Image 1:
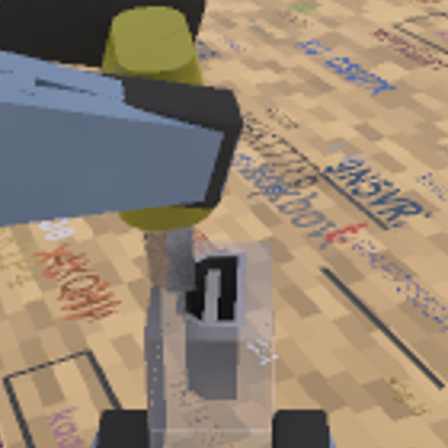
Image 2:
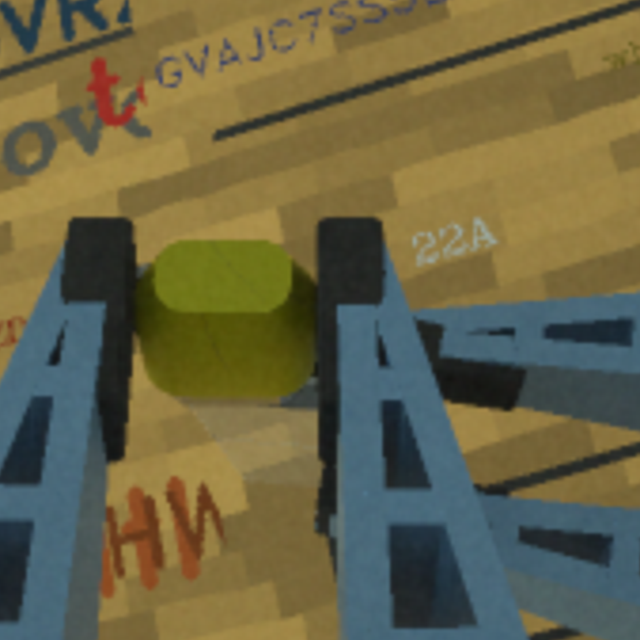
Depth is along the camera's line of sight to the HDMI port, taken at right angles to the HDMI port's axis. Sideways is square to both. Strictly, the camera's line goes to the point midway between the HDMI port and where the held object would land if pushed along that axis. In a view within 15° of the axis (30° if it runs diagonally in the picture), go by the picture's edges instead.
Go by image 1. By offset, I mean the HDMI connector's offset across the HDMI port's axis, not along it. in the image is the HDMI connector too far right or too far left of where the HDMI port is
too far left

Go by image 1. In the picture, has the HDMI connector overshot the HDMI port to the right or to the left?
It has overshot to the left.

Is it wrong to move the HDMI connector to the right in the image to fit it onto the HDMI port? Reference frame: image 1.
No

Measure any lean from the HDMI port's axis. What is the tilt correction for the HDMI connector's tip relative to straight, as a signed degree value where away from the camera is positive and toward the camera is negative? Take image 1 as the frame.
-14°

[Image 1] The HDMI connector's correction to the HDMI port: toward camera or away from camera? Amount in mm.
Toward camera, 5.4 mm.

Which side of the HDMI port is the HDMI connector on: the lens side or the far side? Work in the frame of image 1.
the far side

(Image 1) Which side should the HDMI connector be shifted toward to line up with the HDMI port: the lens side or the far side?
the lens side

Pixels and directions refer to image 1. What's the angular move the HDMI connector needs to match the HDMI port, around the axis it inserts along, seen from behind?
10 degrees clockwise

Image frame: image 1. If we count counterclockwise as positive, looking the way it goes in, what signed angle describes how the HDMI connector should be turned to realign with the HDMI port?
-10°

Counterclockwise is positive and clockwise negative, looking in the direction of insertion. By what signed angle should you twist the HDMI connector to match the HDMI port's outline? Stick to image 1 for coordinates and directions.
-10°
